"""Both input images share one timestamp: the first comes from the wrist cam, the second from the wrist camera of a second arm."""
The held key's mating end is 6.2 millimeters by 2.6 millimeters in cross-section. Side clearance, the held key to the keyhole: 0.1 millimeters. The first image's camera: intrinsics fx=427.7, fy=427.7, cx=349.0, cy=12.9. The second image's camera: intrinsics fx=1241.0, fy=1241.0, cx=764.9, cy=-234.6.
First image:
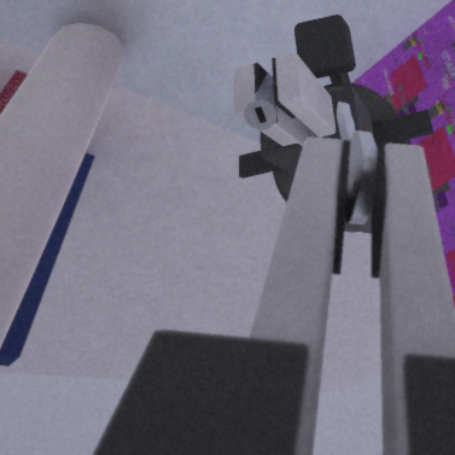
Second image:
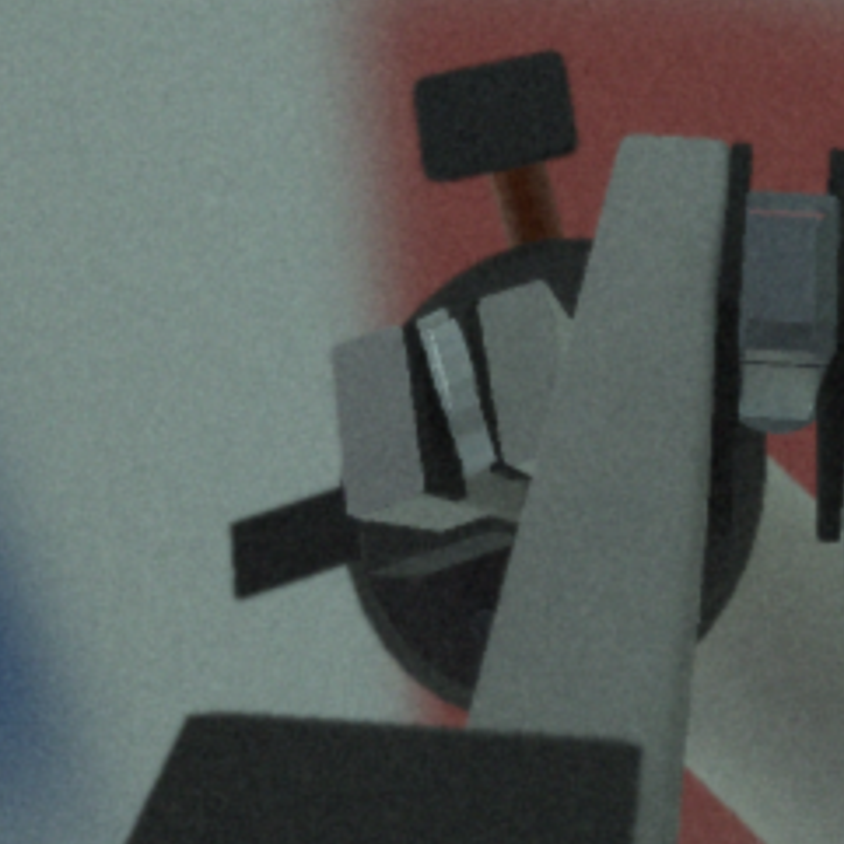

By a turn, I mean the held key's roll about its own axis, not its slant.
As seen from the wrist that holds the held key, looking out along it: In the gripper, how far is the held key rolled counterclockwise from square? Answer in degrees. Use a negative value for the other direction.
-9
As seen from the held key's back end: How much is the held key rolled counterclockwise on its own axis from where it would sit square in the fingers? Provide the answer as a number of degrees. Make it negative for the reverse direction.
-9
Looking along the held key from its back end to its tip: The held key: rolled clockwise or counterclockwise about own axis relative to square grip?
Clockwise
